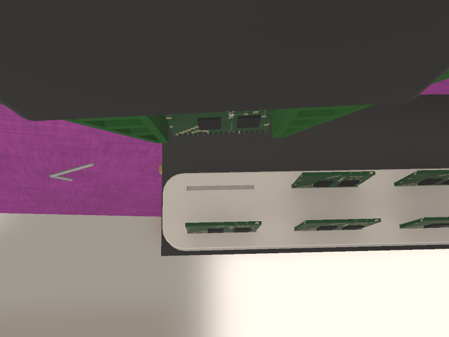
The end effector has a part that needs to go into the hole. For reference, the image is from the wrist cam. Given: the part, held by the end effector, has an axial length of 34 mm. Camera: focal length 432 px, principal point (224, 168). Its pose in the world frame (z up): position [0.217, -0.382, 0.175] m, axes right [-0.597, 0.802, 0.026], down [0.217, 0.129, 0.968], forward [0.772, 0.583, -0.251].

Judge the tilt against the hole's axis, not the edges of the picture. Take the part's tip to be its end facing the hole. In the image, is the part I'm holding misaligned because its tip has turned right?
Yes

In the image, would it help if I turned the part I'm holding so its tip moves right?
No

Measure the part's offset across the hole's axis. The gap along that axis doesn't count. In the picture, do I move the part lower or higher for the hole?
Move it lower in the picture.

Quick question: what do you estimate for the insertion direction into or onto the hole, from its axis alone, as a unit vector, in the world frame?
[0.82, 0.57, 0.00]

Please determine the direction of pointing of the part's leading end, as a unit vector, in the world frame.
[0.80, 0.60, -0.04]

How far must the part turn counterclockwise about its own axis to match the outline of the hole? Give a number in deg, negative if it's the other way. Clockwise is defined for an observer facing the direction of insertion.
-1.4

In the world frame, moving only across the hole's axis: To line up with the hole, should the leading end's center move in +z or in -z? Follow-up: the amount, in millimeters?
6.4 mm +z

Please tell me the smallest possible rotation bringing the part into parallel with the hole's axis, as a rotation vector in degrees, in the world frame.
[1, -2, -2]

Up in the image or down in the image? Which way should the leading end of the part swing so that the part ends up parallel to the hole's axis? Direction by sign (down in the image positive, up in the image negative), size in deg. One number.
2.2

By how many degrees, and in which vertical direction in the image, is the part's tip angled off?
2.2° up

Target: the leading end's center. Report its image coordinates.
(220, 132)

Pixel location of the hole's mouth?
(221, 187)

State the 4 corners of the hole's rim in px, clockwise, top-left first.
(187, 186), (254, 184), (254, 188), (187, 189)

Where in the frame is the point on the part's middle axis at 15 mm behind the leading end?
(219, 120)

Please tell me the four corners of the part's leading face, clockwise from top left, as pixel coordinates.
(173, 133), (266, 128), (266, 132), (174, 136)

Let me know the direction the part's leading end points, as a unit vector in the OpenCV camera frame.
[0.01, 0.22, 0.98]

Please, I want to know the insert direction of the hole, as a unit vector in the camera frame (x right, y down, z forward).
[-0.03, 0.25, 0.97]

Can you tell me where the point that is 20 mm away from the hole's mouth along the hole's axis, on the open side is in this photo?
(221, 179)

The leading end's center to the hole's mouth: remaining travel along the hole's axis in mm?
Hard to tell when looking along the axis: about 64 to 89 mm. A side view would settle it.

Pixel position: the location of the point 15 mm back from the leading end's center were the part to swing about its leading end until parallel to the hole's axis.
(221, 118)

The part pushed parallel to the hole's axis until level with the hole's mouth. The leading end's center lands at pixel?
(217, 176)
